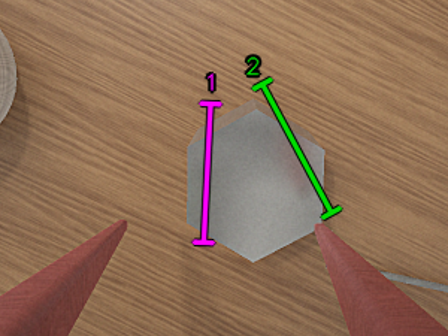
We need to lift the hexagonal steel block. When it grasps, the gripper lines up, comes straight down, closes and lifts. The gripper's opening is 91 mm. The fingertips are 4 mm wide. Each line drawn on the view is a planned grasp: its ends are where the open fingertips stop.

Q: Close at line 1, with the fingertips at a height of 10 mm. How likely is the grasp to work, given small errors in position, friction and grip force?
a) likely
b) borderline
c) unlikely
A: c
